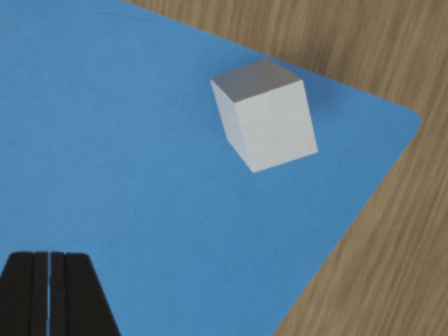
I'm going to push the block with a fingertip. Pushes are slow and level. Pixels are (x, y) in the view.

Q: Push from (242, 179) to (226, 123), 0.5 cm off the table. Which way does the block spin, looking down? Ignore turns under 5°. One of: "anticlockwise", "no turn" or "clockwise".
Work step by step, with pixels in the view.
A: In the view, it goes mostly up.
The center of mass is at (260, 112). Projected to the push's height, it's at (249, 102).
The push's line passes left of the center of mass.
Pushing up, left of the center of mass, turns it clockwise.
Answer: clockwise
